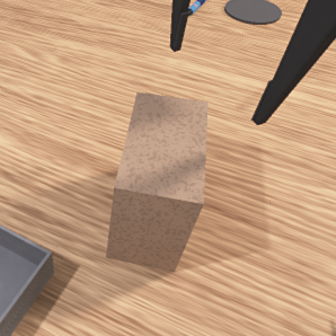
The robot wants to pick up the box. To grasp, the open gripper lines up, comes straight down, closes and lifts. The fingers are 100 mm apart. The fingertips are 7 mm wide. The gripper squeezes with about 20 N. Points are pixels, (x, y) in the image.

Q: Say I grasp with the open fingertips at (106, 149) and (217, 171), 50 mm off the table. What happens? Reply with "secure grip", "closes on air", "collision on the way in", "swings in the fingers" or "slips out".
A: secure grip
